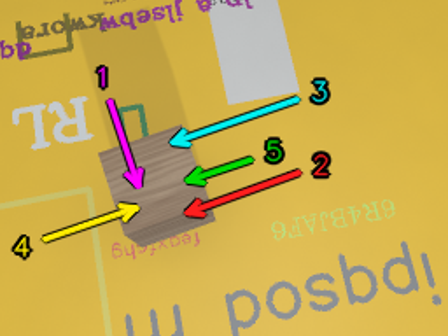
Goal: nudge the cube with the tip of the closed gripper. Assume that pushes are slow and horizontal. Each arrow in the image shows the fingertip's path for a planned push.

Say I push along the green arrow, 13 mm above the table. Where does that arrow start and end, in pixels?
From (250, 159) to (188, 180)

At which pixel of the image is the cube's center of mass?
(160, 189)

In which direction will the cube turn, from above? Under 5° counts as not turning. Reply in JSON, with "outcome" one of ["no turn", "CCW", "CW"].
{"outcome": "no turn"}
